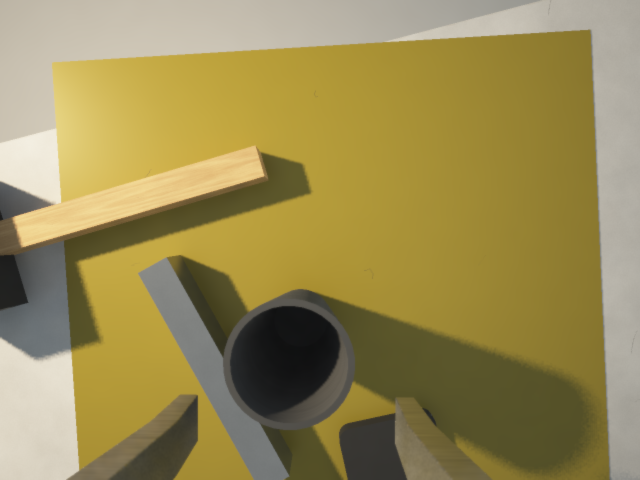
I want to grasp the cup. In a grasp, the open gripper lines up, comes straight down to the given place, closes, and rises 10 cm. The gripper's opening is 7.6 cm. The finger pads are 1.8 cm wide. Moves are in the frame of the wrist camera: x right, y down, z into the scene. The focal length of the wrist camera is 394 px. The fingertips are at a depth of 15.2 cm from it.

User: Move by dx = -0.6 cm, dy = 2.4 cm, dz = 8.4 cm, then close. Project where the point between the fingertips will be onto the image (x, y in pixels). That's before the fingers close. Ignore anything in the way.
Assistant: [295, 394]

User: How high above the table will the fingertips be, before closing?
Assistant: 6.1 cm

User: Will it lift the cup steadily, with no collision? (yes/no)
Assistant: no

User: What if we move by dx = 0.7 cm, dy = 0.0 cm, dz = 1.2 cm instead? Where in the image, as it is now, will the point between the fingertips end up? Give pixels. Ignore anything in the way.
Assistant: [314, 406]

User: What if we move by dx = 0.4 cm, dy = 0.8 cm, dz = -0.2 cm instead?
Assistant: [306, 441]
